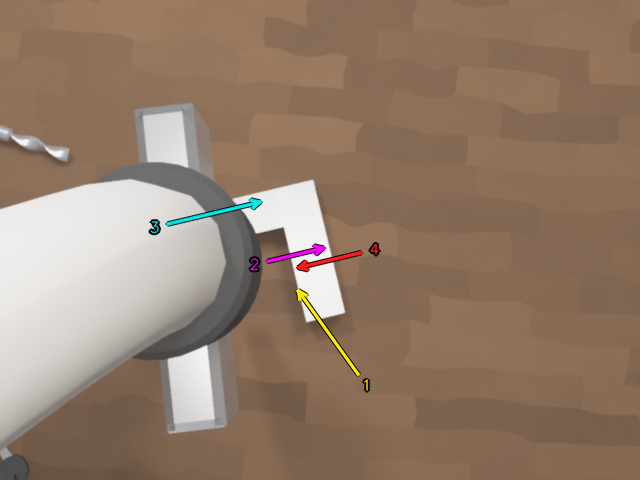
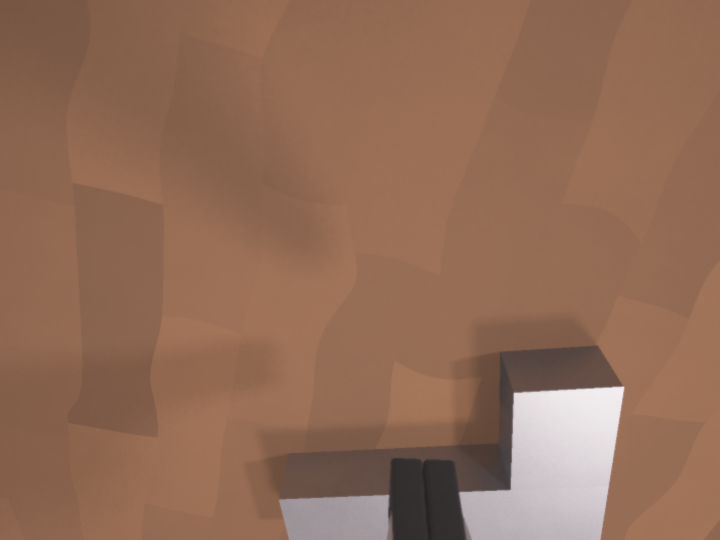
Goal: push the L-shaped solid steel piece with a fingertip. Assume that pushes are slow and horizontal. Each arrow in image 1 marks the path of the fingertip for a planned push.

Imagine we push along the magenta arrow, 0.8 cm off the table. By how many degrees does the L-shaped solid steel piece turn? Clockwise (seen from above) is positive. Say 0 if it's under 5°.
-18
